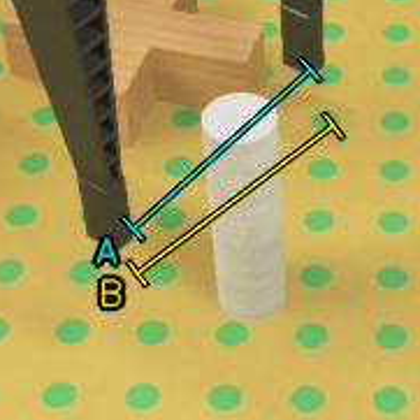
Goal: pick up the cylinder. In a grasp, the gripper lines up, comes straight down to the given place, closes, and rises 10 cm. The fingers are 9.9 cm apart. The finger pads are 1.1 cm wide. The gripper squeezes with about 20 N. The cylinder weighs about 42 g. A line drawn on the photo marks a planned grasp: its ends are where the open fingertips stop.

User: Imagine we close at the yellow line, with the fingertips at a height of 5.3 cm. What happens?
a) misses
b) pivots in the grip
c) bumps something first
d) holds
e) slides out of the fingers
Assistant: d
